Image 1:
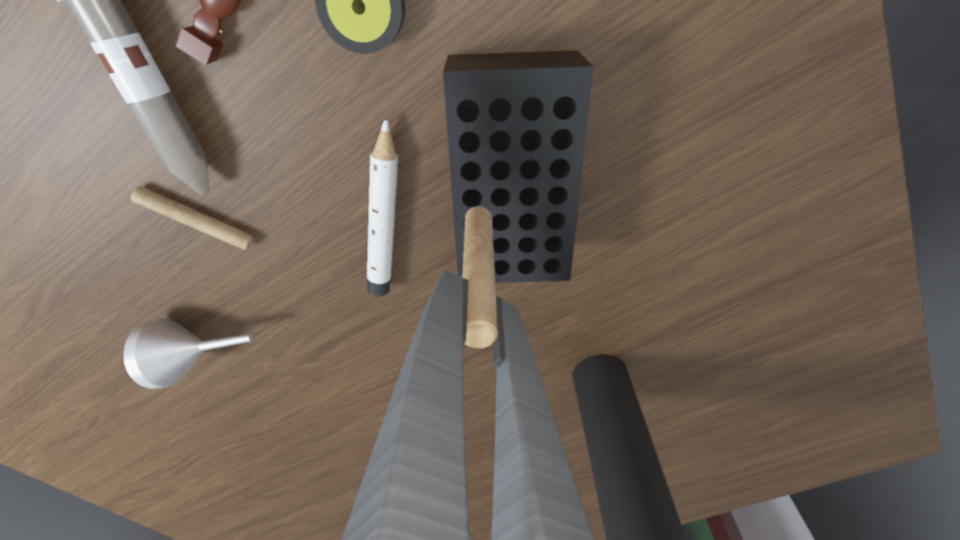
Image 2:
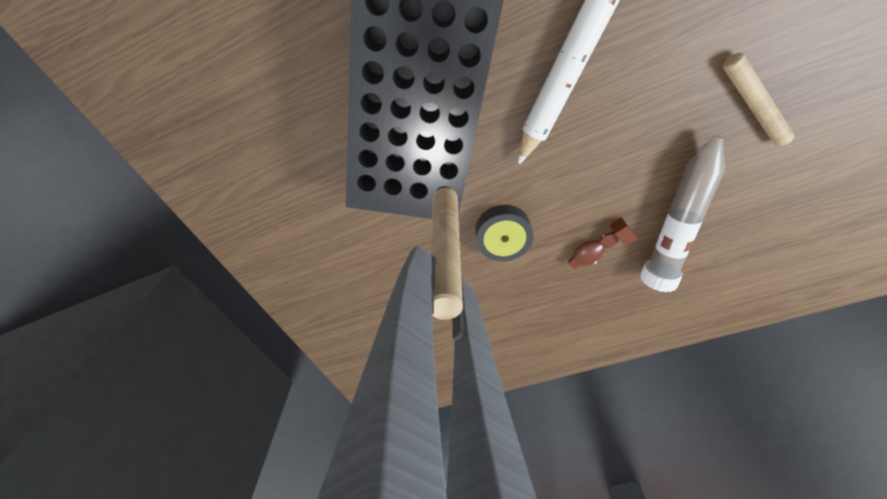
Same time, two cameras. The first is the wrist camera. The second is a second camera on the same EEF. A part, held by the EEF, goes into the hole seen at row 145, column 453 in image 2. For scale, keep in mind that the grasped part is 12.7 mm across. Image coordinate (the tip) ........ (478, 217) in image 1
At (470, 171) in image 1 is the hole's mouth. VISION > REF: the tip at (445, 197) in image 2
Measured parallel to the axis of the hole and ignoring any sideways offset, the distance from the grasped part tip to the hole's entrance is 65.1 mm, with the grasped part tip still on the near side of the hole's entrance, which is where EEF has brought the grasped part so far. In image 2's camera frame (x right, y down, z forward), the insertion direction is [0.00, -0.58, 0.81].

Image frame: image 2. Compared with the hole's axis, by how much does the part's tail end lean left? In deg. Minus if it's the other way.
0
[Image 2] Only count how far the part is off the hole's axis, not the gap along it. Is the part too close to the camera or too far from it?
Too far
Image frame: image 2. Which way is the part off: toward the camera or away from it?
Away from the camera, 2.9 mm.
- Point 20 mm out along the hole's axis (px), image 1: (470, 185)
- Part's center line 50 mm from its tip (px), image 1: (478, 278)
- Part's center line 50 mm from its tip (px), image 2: (445, 254)
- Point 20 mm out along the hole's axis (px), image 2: (454, 157)
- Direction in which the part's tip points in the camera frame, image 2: [0.00, -0.58, 0.81]
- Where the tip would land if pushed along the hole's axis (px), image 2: (444, 149)
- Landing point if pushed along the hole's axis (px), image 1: (478, 165)
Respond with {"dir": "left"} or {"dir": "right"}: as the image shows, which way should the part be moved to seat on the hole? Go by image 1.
{"dir": "left"}
